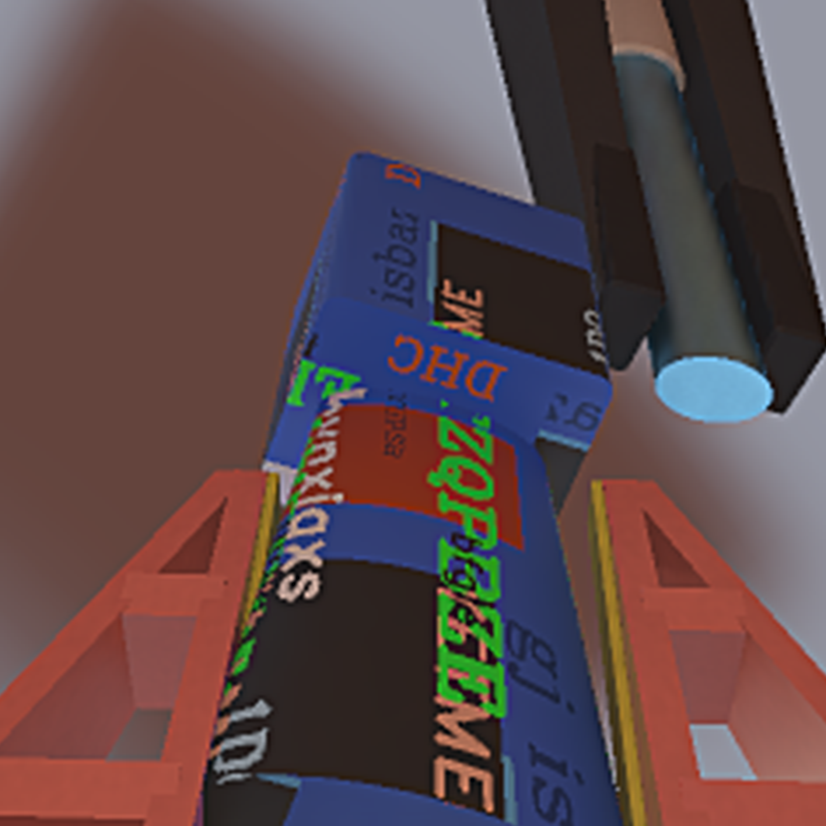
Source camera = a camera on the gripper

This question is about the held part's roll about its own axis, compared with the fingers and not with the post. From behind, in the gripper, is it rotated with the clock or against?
with
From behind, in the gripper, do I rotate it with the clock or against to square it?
against
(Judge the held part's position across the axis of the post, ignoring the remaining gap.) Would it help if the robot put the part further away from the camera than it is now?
Yes
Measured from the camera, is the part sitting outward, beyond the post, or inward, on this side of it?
Inward
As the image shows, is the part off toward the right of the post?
No
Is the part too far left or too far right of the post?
left
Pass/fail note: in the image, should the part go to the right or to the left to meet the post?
To the right
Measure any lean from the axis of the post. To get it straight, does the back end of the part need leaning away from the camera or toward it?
Away from the camera
